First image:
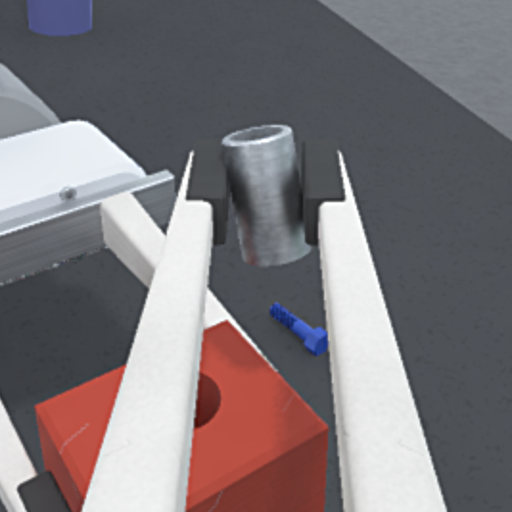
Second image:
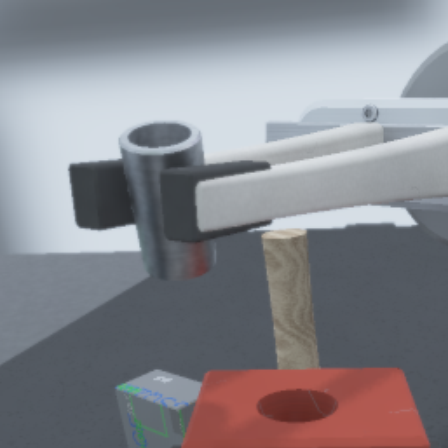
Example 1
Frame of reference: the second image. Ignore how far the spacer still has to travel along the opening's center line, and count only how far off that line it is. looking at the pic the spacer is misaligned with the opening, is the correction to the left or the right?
to the right
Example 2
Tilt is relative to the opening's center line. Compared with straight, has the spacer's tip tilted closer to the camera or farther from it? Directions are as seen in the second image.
Farther from the camera.
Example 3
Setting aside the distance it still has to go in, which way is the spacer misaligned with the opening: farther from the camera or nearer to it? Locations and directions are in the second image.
Farther
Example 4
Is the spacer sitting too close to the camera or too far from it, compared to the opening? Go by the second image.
Too far
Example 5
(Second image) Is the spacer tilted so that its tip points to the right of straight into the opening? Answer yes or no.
yes
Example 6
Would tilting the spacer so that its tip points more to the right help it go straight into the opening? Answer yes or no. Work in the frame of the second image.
no
